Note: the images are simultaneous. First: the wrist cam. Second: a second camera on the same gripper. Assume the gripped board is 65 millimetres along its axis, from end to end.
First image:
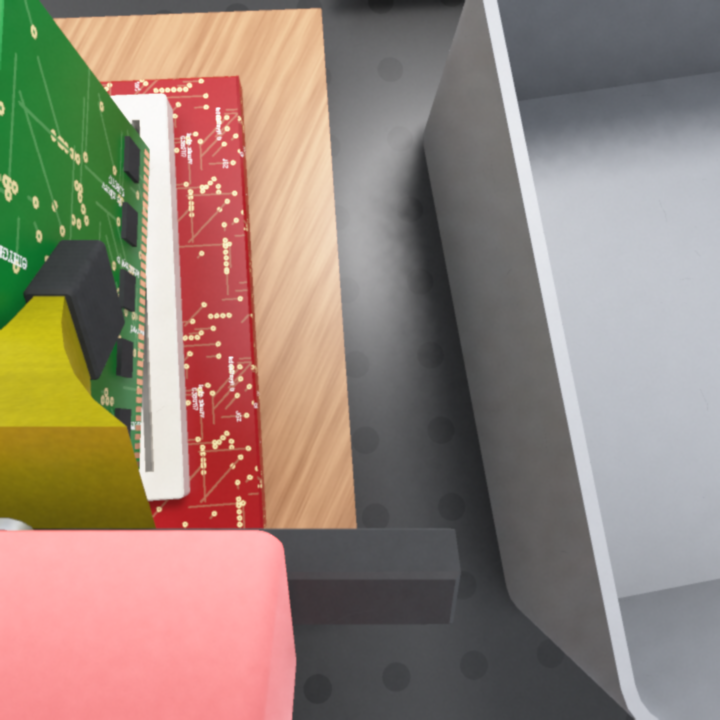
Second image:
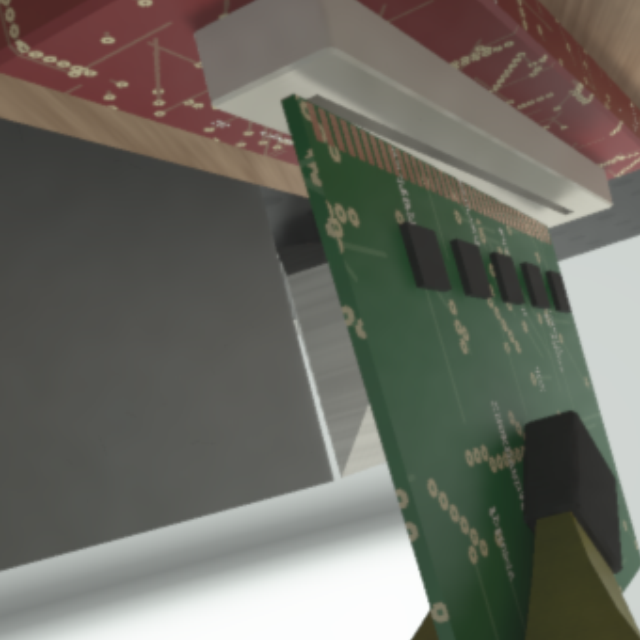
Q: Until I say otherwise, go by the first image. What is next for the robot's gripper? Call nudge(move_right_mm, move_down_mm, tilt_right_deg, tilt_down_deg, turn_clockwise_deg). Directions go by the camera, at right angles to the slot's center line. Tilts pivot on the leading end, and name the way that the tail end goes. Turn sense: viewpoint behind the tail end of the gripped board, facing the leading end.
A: nudge(-0.7, -8.3, 3, 0, -4)
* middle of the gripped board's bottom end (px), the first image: (141, 325)
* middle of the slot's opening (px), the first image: (142, 291)
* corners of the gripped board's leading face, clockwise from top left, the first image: (143, 157), (150, 157), (138, 502), (131, 502)
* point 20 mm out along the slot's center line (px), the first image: (115, 271)
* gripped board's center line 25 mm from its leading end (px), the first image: (99, 305)
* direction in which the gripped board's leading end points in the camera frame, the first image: [0.00, 0.10, 0.99]
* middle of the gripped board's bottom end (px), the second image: (459, 183)
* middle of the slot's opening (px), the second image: (480, 174)
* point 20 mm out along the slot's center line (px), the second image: (513, 308)
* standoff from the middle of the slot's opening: 0.3 cm
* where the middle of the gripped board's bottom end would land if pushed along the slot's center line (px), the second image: (454, 163)
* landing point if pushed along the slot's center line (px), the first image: (144, 327)

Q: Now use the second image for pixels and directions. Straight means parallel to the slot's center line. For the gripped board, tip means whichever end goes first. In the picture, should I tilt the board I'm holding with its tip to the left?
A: No

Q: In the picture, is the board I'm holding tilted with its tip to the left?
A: Yes

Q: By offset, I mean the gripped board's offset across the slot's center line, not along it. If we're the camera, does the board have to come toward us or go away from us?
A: away from us

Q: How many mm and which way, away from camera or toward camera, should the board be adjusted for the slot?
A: 8 mm away from the camera.
